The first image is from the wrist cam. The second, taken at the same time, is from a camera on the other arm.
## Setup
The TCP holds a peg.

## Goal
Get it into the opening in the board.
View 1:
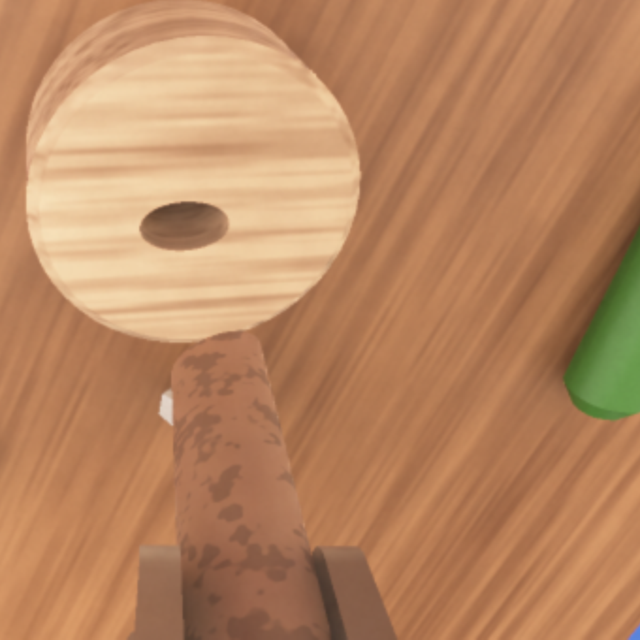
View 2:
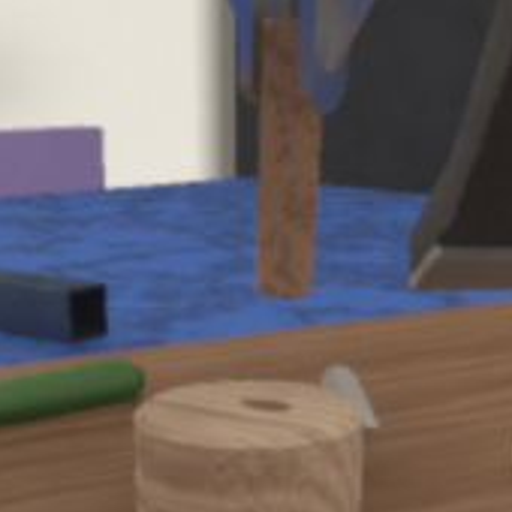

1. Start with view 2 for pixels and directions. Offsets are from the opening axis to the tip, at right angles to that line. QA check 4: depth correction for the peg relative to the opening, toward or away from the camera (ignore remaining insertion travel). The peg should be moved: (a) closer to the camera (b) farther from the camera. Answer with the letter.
a
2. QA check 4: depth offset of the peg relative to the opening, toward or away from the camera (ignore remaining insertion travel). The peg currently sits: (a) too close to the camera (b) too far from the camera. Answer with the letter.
b
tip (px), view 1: (215, 360)
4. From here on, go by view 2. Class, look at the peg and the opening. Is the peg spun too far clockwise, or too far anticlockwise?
anticlockwise
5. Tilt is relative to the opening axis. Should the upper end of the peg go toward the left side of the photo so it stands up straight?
Yes
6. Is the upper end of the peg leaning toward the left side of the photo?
No
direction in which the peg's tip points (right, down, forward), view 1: [0.00, -0.29, 0.96]
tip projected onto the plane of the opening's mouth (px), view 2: (281, 397)
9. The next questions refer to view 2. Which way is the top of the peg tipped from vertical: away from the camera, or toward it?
toward
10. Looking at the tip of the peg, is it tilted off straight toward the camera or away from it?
Away
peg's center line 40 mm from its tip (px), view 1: (245, 584)
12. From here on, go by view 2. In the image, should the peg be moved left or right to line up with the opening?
Left
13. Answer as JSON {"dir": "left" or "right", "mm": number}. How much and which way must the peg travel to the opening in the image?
{"dir": "left", "mm": 3.9}
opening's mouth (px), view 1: (184, 226)
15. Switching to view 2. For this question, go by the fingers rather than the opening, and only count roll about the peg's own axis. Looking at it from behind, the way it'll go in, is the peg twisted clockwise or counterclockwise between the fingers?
counterclockwise
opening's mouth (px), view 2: (264, 404)
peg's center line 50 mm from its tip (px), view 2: (293, 46)
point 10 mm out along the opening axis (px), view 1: (196, 259)
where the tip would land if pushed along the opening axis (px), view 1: (186, 268)
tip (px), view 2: (283, 292)
